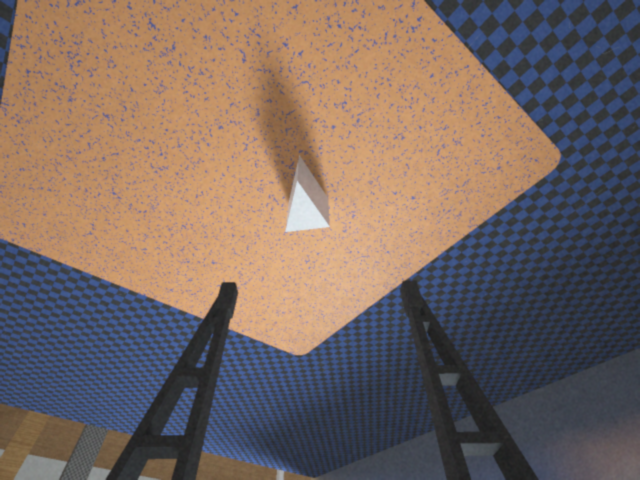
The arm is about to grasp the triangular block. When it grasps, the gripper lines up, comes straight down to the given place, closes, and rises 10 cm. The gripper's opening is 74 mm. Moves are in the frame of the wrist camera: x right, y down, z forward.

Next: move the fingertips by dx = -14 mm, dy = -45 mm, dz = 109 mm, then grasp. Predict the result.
It's held firmly, and lifts cleanly.
